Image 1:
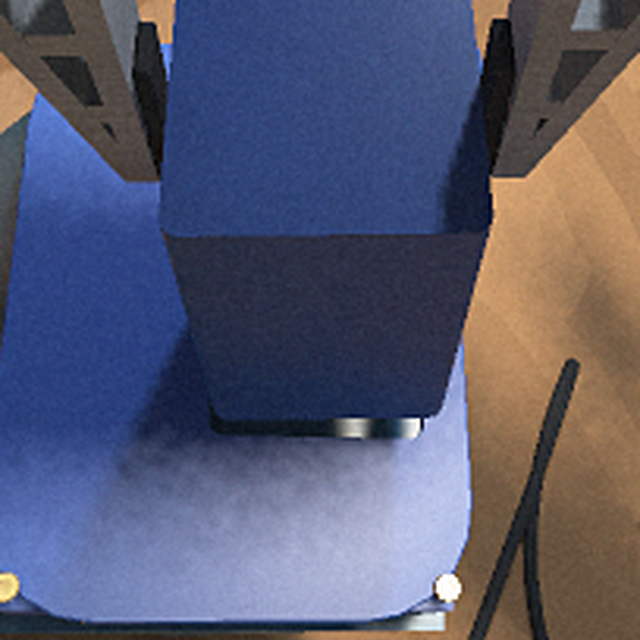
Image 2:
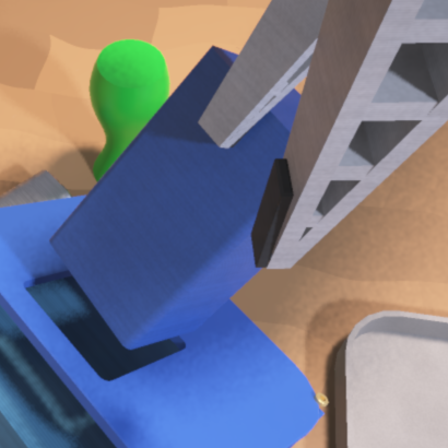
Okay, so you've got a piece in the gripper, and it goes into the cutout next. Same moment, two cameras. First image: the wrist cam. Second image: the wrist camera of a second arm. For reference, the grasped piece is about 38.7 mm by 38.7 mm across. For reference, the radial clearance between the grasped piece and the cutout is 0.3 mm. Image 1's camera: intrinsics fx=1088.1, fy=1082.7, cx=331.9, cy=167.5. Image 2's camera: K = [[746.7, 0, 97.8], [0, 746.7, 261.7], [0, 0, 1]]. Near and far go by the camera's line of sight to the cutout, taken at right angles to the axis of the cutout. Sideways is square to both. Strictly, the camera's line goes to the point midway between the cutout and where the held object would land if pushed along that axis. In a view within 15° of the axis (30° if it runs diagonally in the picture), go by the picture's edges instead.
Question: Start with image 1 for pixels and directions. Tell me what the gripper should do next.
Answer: Swing the piece's tail end 10° right and 3° towards the camera, pivoting on its tip. Then guide it straight in.
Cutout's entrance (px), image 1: (317, 330)
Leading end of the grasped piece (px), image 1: (327, 312)
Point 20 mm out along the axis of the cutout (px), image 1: (332, 299)
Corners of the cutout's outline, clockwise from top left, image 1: (215, 227), (416, 236), (424, 439), (207, 434)
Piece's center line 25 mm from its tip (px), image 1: (326, 249)
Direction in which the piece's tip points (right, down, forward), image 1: [0.00, 0.51, 0.86]
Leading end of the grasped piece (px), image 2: (125, 285)
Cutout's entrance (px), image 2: (107, 315)
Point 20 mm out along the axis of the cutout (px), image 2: (137, 267)
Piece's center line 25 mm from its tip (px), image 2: (181, 227)
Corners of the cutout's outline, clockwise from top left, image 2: (19, 282), (108, 260), (189, 346), (105, 383)
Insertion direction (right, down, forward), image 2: [-0.43, 0.72, 0.55]
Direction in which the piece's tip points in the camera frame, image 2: [-0.59, 0.65, 0.48]
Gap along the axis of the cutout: 12.5 mm
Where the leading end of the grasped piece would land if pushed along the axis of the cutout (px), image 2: (106, 315)
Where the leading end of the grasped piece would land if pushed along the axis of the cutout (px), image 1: (318, 330)
